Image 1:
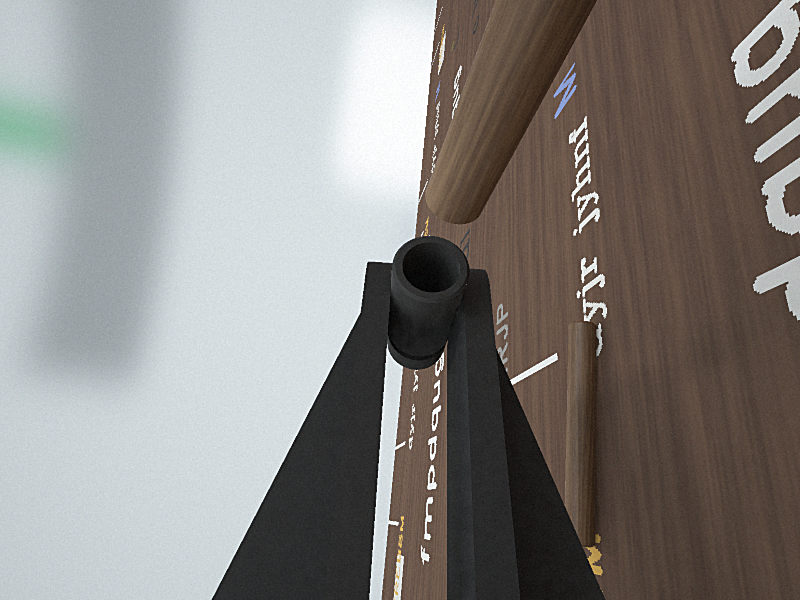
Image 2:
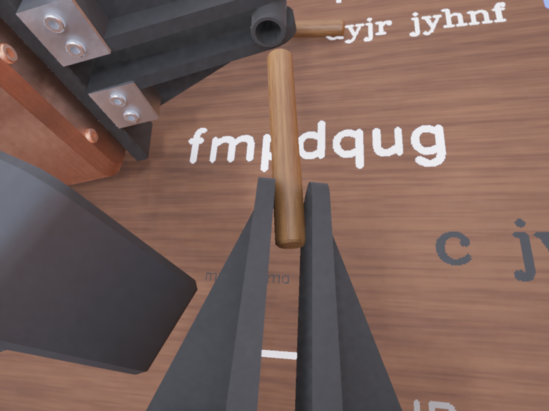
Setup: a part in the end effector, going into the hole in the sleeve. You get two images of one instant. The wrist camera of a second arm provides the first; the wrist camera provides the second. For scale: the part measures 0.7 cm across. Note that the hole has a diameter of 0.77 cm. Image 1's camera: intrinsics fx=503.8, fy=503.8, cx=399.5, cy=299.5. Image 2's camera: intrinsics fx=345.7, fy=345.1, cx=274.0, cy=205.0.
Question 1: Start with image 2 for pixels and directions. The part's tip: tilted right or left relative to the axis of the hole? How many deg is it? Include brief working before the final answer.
Tip at (279, 57)
50 mm back along its center line: (289, 228)
If it were straight, that would be at (274, 216)
The difference has a component of 17.4 px right
At about 4.61 px/mm, that's 17.4 / 4.61 = 3.8 mm
Its rear end leans asin(3.8 / 50) = 4° that way, so its tip points left
Final answer: left, 4°
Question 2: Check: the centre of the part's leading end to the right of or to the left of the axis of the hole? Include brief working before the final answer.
Tip at (279, 57), hole at (268, 32)
Gap along the axis ≈ 9.5 mm
Pushed straight in, it lands at (280, 35)
Its miss has a component of 12.0 px right
Scale that way ≈ 3.44 px/mm
Offset = 12.0 / 3.44 = 3.5 mm
Final answer: right
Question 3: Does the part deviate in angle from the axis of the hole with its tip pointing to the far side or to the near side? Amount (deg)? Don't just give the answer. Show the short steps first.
If it were straight, the part would be seen about 38° from end-on
It's seen about 46° from end-on
Its rear end leans 46 - 38 = 8° to the far side, so its tip points to the near side
Final answer: near side, 8°
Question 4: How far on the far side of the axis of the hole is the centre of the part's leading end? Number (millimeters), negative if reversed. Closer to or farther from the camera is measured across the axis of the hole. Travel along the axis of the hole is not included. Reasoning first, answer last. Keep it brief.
Image 2: tip at (279, 57), hole at (268, 32)
Image 1: tip at (452, 203), hole at (431, 266)
Let g be the gap along the axis, d the offset away from image 2's camera, and s the offset to the right in image 2
s ≈ 3.5 mm
In image 2 it looks 5.8 mm out along the axis: 0.56 g + 0.82 d - 0.02 s = 5.8
In image 1 it looks 1.0 mm across the axis (right is positive): 0.99 d + 0.12 s = 1.0
Solving: g = 9.6 mm, d = 0.6 mm
Final answer: 0.6
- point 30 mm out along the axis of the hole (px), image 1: (470, 72)
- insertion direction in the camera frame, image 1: [-0.05, 0.45, 0.89]
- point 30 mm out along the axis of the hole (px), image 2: (263, 109)
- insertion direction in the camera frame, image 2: [0.03, -0.87, 0.49]
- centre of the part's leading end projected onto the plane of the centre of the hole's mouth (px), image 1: (442, 246)
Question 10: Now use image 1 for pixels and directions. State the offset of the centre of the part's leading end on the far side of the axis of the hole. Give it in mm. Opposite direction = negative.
3.4
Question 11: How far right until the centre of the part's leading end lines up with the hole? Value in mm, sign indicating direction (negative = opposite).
-1.0
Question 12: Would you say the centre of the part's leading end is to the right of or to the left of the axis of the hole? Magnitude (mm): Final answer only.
right, 1.0 mm
